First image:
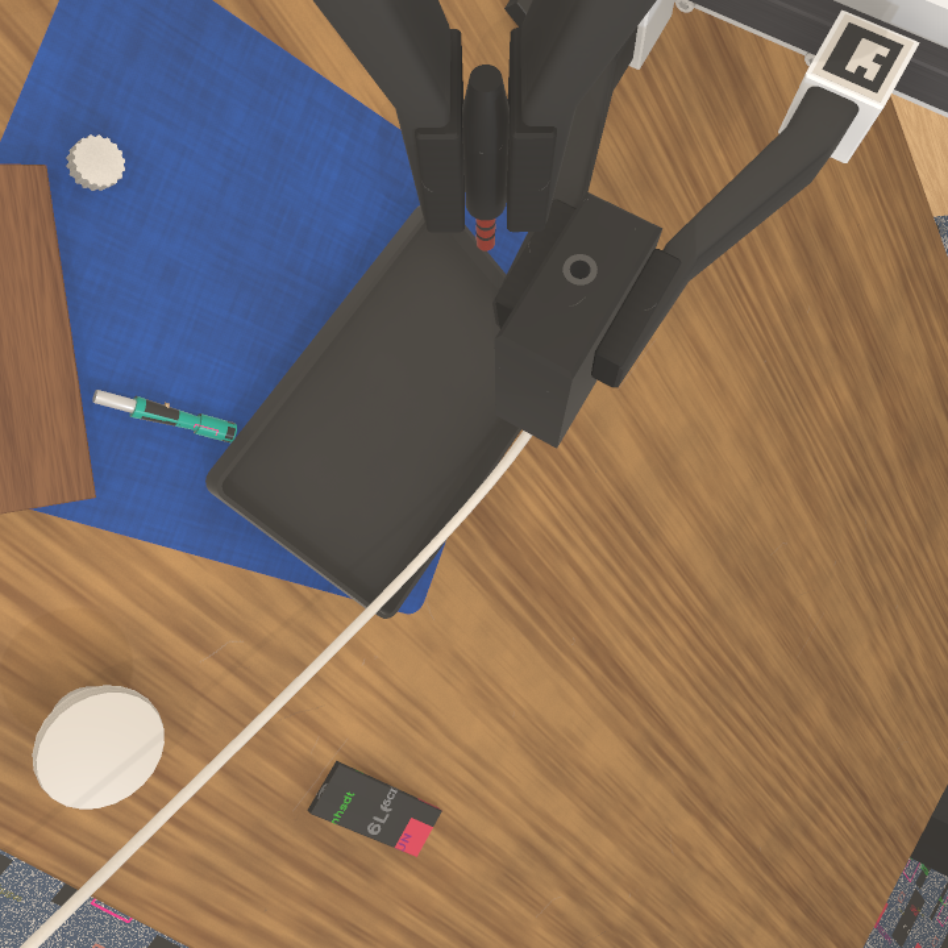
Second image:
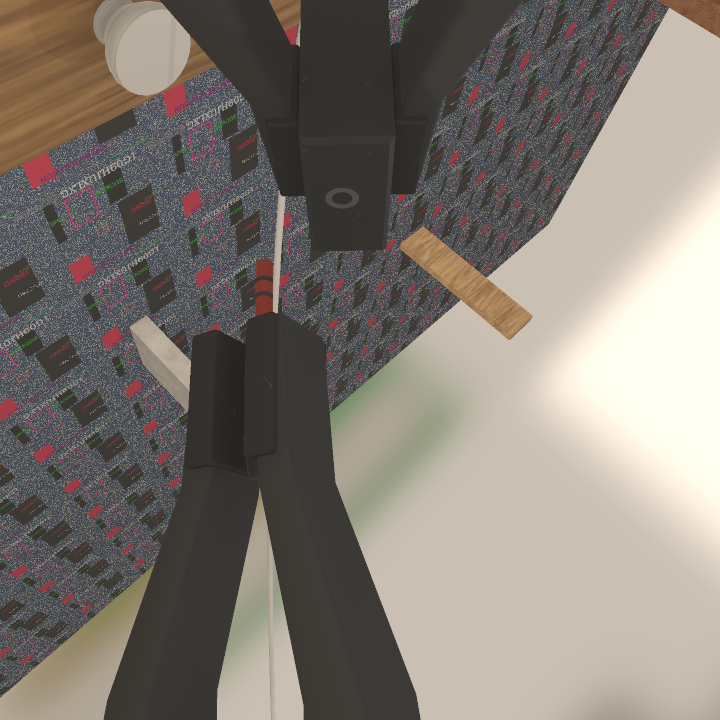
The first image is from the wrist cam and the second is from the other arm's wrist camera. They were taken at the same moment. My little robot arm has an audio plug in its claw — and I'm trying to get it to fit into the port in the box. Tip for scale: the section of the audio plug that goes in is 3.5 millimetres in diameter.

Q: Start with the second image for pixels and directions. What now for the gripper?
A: Shift the audio plug 15.5 mm right and 10.0 mm closer to the camera. Then guide it straight in.
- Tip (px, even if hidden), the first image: (485, 243)
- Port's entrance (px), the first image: (580, 269)
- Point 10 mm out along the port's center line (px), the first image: (585, 243)
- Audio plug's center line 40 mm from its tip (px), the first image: (485, 101)
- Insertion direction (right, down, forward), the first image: [0.04, 0.27, 0.96]
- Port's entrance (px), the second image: (342, 198)
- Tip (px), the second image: (264, 261)
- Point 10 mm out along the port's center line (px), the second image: (342, 241)
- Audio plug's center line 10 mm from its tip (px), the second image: (264, 305)
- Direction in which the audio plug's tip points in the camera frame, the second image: [-0.04, -0.93, 0.38]
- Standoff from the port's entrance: 9.1 mm
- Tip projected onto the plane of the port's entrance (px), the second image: (266, 224)
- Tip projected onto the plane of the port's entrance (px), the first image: (486, 267)

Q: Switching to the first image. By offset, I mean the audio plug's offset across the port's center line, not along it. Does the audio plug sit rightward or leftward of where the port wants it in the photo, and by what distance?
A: Leftward, 18.4 mm

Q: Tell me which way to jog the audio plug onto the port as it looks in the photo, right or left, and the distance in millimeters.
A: Right, 18.4 millimeters

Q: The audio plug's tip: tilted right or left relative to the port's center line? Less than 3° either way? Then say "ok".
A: ok
